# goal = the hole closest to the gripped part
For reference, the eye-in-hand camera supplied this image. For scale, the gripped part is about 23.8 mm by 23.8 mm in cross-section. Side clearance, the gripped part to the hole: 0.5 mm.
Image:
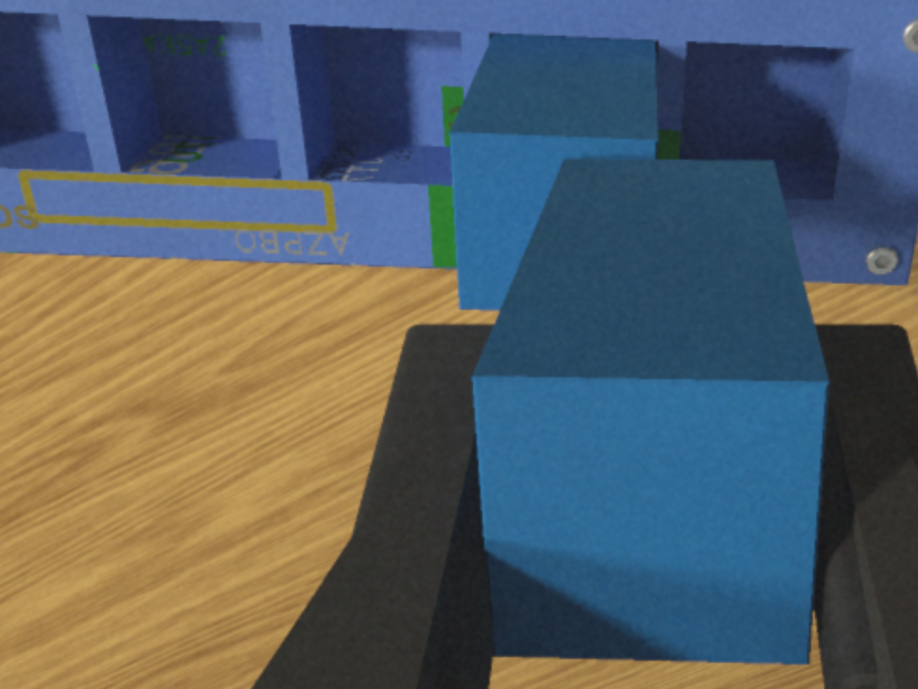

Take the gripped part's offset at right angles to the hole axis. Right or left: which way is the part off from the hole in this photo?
It's off to the left.
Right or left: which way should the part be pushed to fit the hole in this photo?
It should be pushed to the right.
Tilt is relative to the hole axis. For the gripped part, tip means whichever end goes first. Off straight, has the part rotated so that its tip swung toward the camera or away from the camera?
Away from the camera
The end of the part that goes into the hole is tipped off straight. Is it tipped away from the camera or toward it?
away
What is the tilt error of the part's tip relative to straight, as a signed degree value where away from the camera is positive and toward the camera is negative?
+8°
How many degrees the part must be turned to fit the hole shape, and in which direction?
3° clockwise
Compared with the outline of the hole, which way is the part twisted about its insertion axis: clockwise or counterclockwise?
It's twisted counterclockwise.
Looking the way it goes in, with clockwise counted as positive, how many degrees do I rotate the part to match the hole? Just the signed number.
+3
